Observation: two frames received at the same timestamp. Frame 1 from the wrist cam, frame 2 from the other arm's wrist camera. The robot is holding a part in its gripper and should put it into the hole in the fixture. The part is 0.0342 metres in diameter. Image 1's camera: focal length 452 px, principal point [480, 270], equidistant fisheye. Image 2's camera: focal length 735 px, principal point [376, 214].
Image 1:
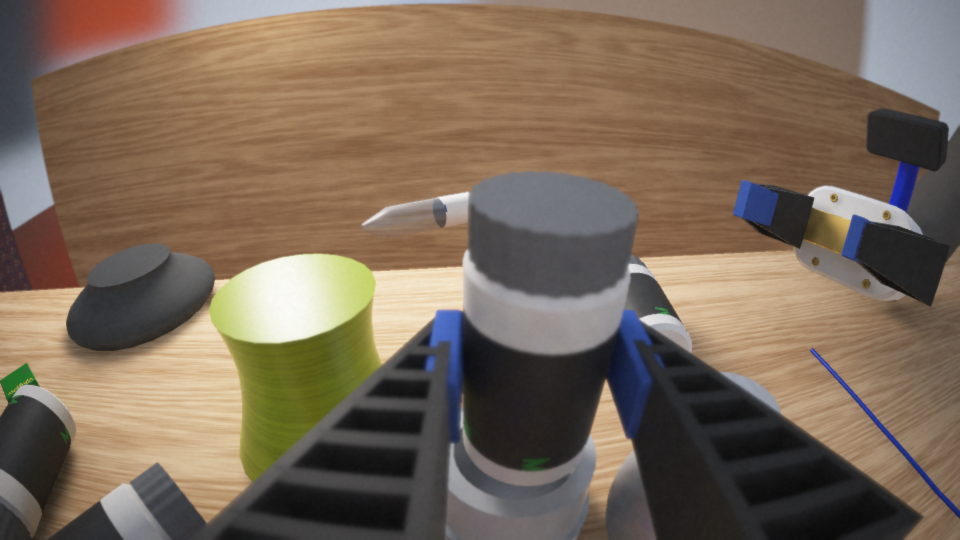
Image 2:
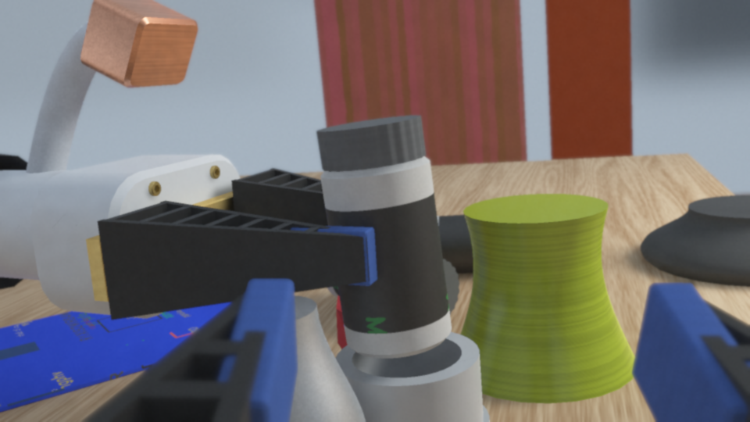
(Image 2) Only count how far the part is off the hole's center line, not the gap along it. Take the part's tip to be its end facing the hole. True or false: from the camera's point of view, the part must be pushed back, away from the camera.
True
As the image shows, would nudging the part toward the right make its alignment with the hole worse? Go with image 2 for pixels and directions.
No
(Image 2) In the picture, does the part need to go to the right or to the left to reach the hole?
It needs to go to the right.
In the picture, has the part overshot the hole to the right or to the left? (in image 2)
It has overshot to the left.
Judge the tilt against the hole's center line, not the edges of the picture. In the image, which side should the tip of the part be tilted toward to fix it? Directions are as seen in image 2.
Left
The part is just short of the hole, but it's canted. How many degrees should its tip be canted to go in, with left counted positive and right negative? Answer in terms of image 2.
+3°
